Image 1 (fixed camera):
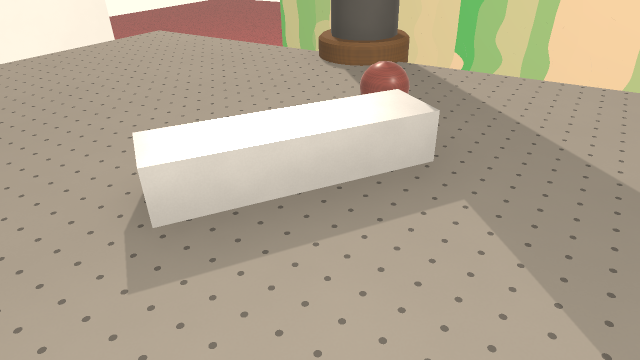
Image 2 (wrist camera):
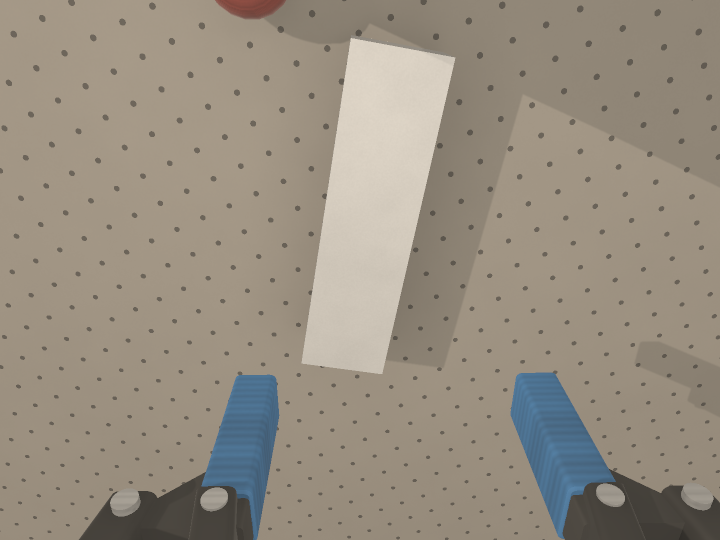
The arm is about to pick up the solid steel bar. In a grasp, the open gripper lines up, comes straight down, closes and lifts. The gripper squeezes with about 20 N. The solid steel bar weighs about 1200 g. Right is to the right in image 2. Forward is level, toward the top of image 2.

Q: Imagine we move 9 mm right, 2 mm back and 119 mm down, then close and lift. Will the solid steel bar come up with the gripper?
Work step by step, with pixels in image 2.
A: Open fingertips: (332, 225) and (459, 224)
Their height above the table: 16 mm
Way in: a finger hits the solid steel bar at (318, 249).
Answer: No.

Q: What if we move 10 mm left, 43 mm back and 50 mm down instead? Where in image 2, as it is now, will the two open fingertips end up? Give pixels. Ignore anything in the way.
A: (276, 404) and (433, 402)

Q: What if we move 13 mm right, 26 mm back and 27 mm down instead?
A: (337, 408) and (521, 406)

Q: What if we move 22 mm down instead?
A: (287, 346) and (491, 344)

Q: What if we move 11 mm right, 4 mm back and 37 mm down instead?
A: (328, 328) and (512, 327)

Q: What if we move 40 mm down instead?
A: (294, 313) and (477, 312)

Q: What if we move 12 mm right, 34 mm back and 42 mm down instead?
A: (336, 396) and (502, 395)

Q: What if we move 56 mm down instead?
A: (298, 287) and (467, 286)
